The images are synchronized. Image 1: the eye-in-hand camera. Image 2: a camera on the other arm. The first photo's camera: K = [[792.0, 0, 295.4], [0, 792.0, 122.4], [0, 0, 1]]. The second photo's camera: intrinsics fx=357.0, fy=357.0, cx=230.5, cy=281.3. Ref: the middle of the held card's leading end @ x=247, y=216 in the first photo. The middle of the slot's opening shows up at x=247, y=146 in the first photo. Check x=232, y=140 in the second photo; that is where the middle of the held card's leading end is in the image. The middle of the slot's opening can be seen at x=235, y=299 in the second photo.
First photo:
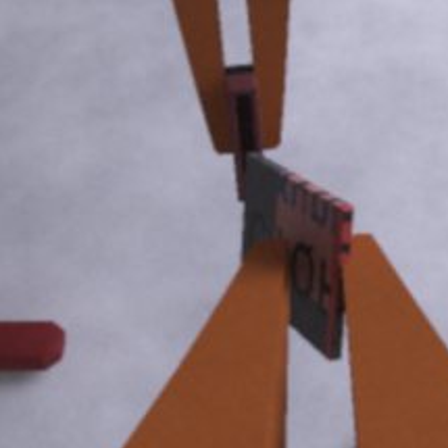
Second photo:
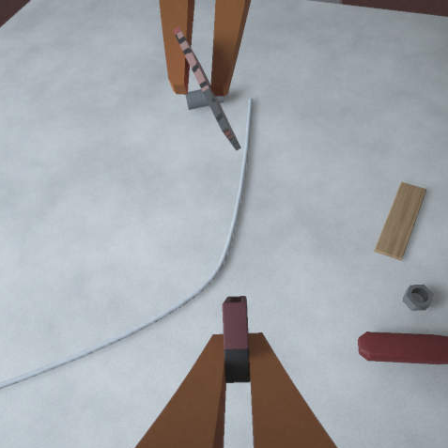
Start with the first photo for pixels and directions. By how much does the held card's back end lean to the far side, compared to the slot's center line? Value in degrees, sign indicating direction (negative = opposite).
-1

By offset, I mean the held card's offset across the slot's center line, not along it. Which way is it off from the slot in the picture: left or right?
Left

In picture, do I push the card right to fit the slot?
Yes

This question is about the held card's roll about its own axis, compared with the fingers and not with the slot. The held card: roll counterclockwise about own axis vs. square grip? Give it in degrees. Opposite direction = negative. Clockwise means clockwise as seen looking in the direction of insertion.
-9

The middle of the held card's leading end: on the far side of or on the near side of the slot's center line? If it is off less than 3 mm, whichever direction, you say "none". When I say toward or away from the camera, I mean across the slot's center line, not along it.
Near side

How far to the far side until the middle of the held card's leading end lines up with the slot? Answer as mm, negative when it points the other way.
+4.7

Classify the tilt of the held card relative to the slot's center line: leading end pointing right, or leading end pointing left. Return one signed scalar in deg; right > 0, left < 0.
-24

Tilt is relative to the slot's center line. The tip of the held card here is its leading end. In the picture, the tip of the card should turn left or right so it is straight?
right

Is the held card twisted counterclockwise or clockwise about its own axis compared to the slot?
Clockwise

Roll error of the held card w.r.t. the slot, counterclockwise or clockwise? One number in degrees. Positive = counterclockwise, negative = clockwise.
-10
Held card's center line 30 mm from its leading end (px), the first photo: x=335, y=280
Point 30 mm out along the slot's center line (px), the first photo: x=252, y=194
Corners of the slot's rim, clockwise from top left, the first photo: x=234, y=96, x=250, y=94, x=260, y=194, x=244, y=195
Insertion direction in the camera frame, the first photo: [-0.09, -0.30, 0.95]
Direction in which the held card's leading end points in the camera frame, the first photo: [-0.48, -0.22, 0.85]
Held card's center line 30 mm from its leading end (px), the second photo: x=191, y=55
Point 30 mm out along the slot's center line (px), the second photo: x=231, y=209
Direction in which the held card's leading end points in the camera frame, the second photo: [0.44, 0.90, 0.03]
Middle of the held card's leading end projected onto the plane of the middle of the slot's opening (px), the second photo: x=239, y=299
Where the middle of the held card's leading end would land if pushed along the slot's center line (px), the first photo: x=240, y=128
